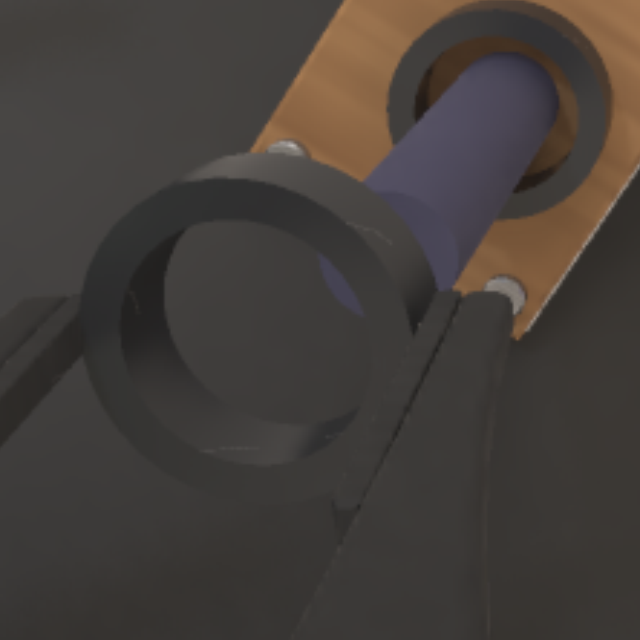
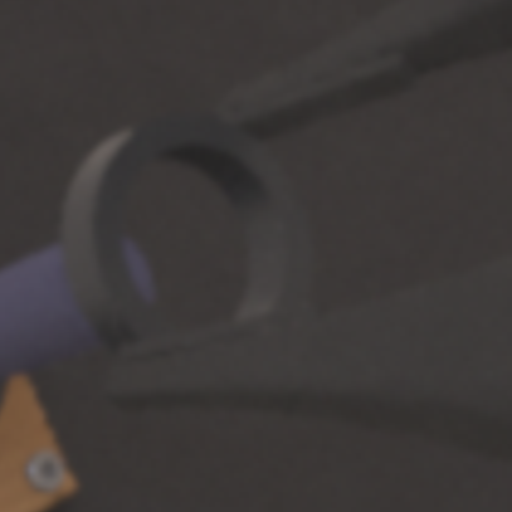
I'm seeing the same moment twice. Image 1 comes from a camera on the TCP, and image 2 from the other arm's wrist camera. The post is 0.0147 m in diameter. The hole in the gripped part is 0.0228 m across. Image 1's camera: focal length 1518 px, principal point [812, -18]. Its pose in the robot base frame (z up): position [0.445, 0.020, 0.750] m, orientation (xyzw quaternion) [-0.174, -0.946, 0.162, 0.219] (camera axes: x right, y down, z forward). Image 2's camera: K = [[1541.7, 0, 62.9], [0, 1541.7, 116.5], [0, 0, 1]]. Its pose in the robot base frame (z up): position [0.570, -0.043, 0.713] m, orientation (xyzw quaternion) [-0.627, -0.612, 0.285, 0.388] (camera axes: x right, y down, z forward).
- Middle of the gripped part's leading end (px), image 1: [282, 309]
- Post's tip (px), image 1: [388, 257]
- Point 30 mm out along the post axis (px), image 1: [287, 391]
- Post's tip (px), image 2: [106, 283]
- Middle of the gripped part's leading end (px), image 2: [171, 252]
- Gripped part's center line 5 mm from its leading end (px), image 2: [195, 244]
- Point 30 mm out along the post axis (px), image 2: [250, 223]
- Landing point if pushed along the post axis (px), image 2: [78, 291]
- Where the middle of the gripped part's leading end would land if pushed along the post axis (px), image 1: [353, 228]
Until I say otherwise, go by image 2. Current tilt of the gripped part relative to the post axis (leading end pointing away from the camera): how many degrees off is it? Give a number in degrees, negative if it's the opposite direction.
4.2
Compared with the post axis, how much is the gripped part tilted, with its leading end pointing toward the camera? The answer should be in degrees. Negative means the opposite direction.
-4.2
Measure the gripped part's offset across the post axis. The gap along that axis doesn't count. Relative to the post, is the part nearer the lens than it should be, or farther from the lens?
Nearer
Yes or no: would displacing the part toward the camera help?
No
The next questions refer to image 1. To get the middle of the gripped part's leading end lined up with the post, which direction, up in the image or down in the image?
Down
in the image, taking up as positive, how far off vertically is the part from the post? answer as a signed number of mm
+3.2 mm
